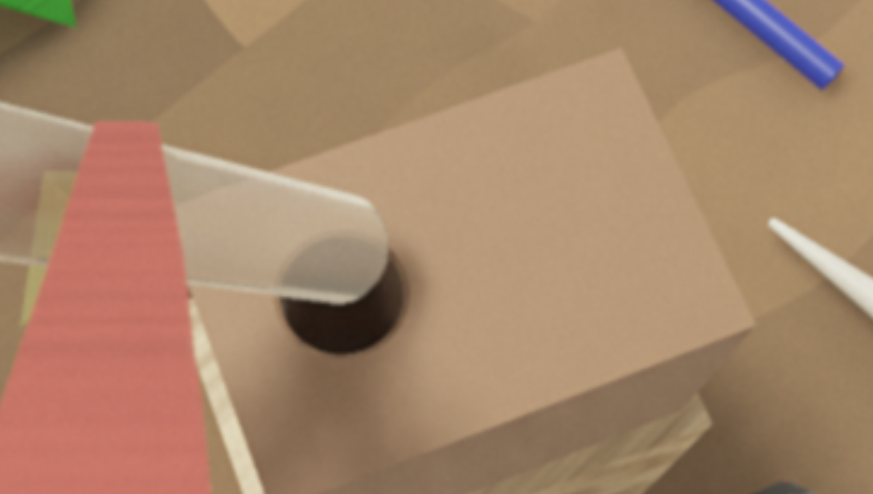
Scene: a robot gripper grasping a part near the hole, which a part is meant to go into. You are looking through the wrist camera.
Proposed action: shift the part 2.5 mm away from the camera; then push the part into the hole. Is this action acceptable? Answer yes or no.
No. That move goes the wrong way. Swing the part's top 28.7° right and 10.3° away from the camera, pivoting on its tip. Move the part 2.5 mm towards the camera. Then push it straight in.
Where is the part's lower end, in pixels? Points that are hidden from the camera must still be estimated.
(344, 248)
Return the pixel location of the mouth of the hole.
(341, 293)
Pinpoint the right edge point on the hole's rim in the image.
(403, 288)
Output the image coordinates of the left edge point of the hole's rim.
(279, 298)
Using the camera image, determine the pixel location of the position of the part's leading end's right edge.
(387, 241)
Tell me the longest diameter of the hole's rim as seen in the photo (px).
124 px
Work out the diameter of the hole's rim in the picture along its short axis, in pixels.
118 px
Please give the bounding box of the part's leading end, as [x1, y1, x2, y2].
[302, 200, 387, 297]
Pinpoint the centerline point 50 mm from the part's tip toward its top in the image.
(48, 192)
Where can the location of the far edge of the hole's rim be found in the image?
(336, 235)
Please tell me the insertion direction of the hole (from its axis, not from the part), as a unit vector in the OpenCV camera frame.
[-0.02, 0.32, 0.95]
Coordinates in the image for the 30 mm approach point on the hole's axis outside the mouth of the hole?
(333, 202)
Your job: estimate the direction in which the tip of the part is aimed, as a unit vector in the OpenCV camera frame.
[0.45, 0.09, 0.89]
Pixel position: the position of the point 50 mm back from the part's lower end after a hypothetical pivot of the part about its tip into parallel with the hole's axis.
(328, 46)
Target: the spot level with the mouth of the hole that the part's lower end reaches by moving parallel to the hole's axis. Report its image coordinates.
(346, 272)
